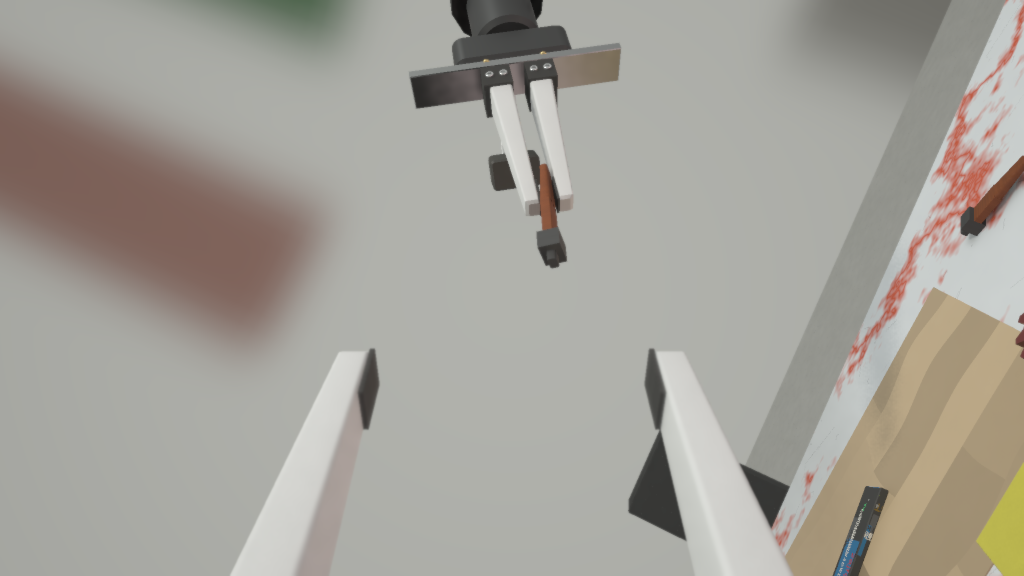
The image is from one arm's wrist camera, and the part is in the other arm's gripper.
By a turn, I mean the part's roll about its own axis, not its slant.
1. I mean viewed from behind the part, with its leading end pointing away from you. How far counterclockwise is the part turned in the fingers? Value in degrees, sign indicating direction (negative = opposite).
-15

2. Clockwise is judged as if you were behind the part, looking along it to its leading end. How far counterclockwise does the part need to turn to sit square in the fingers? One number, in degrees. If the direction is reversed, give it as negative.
15
